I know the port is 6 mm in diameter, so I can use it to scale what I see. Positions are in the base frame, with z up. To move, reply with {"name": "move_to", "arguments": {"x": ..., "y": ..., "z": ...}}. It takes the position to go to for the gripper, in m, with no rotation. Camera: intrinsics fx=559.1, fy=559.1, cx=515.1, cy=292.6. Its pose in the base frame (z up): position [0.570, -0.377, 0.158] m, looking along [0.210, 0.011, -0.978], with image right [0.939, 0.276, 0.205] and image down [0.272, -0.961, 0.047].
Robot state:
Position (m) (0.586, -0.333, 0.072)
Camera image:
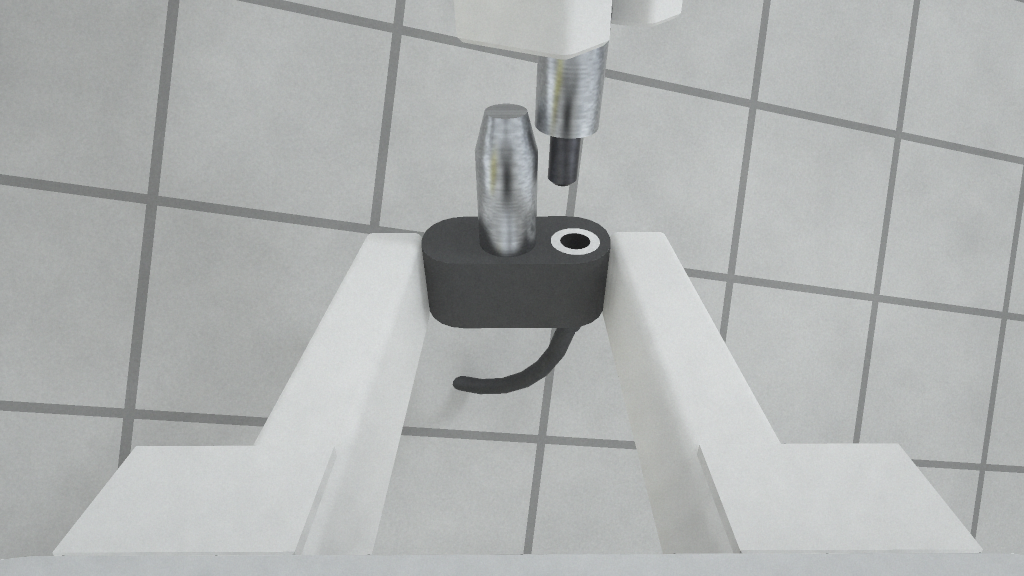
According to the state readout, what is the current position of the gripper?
(0.586, -0.333, 0.072)
